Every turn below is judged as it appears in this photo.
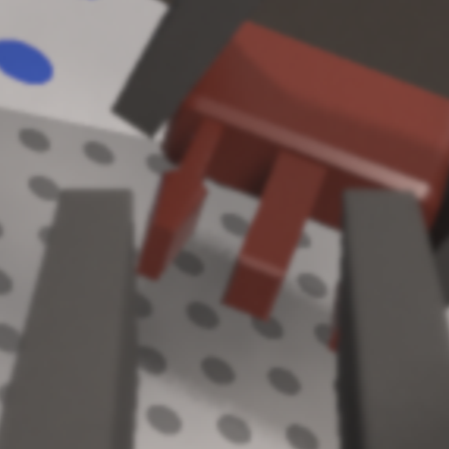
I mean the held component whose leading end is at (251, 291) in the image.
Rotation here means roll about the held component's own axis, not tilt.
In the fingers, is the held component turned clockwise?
No
